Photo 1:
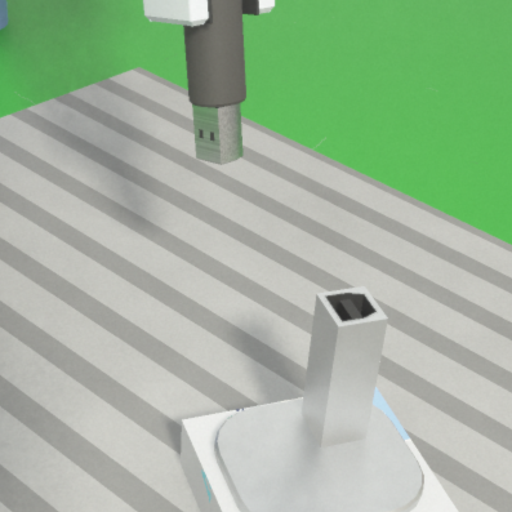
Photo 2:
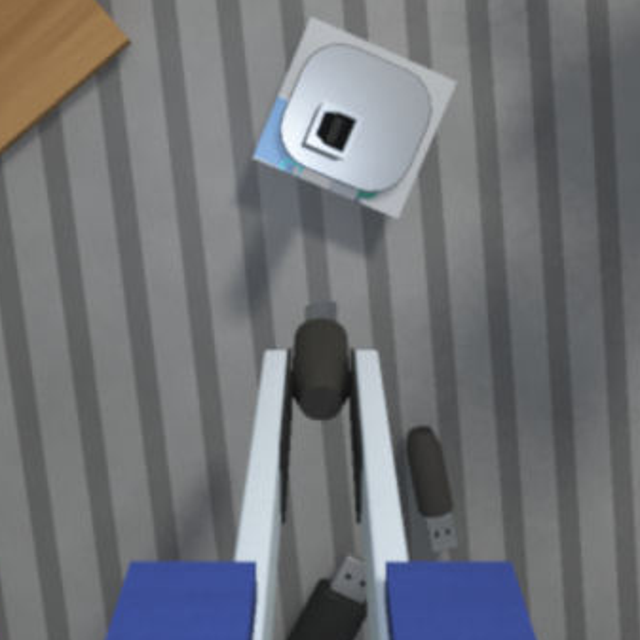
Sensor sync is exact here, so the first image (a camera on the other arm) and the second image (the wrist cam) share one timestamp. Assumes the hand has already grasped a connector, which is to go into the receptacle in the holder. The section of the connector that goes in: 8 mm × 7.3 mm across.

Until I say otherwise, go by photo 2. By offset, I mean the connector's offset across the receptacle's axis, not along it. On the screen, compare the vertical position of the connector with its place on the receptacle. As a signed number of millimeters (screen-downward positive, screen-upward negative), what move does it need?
-44.0 mm
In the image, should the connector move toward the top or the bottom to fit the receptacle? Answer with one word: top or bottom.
top
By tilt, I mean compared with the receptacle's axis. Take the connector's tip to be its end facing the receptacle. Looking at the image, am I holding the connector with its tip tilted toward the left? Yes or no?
No
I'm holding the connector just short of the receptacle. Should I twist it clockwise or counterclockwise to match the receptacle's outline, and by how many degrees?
Clockwise, 23 degrees.
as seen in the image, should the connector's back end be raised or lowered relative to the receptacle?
it should be raised.
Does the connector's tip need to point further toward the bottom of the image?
Yes
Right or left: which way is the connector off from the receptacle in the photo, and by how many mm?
Left, 4.2 mm
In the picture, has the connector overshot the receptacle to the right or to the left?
It has overshot to the left.
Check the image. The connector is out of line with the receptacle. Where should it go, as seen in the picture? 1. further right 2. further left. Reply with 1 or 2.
1
